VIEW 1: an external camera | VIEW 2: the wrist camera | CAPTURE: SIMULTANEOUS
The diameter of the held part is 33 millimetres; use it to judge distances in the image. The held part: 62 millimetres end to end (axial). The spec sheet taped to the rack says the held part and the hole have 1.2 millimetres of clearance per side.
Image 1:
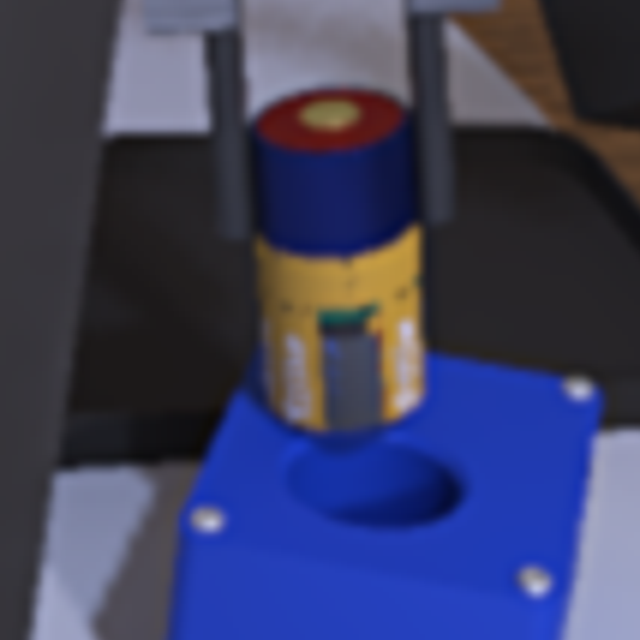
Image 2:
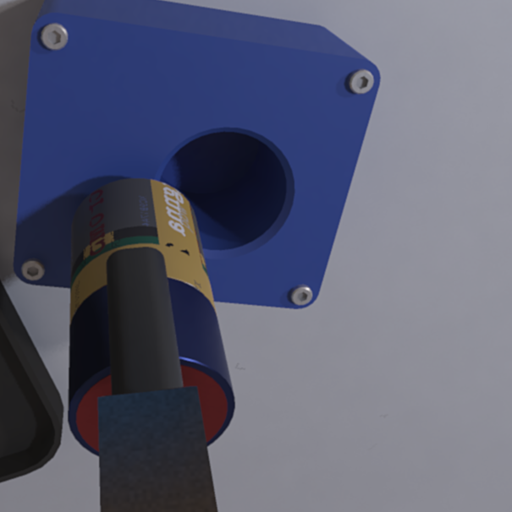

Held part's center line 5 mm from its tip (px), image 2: (135,241)
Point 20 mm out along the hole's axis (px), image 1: (386,384)
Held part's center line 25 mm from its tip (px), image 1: (340,280)
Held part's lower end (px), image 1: (347,389)
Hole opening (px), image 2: (223,196)
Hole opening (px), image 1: (374,475)
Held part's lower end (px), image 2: (134,229)
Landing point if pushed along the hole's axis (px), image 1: (344,411)
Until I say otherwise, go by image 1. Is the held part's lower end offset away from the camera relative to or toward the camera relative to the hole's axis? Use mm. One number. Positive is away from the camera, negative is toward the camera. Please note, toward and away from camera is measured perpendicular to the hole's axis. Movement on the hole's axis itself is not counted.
24
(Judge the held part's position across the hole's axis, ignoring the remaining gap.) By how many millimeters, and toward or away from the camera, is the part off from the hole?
24 mm away from the camera.
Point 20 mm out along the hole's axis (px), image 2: (235,229)
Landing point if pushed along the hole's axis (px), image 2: (133,221)
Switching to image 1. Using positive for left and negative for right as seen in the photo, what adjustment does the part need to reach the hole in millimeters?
-8 mm
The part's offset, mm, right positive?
-8 mm
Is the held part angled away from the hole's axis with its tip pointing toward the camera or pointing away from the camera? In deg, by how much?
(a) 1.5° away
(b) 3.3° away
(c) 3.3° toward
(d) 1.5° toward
a
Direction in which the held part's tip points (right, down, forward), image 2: [-0.11, -0.58, 0.80]
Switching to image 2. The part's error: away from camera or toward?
Away from the camera.
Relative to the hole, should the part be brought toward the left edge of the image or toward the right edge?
It should be brought toward the right edge.
